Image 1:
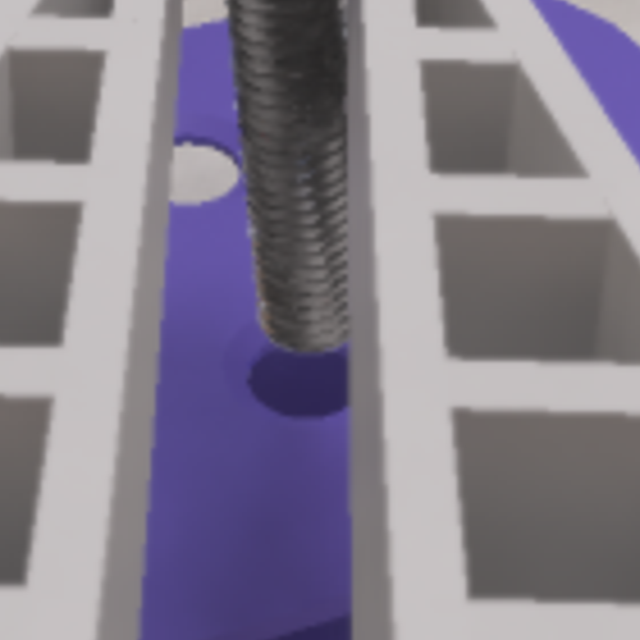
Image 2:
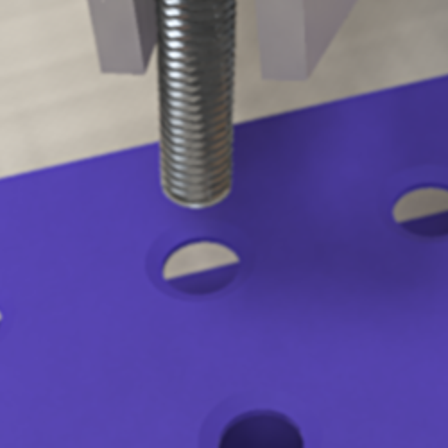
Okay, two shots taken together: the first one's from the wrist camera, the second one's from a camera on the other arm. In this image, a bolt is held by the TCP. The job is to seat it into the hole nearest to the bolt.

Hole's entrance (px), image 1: [305, 366]
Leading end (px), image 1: [312, 318]
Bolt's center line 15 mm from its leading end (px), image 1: [299, 158]
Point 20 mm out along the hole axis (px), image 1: [315, 162]
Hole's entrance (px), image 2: [200, 259]
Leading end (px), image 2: [196, 184]
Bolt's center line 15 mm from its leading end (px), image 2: [196, 81]
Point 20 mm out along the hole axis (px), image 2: [181, 128]
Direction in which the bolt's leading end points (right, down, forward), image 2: [-0.03, 0.66, 0.75]
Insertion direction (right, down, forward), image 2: [0.07, 0.67, 0.74]
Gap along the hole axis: 8.4 mm
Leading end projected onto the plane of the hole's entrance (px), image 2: [203, 236]
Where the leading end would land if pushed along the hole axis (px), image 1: [308, 400]
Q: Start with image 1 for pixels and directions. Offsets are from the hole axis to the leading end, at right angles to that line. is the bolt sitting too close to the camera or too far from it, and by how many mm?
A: too close to the camera, 3.5 mm
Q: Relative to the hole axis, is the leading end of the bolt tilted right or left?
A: Right
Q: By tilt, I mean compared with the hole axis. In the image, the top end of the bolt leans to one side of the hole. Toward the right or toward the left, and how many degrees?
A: Toward the left, 5.6°
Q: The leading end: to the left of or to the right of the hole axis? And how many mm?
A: Right, 0.3 mm
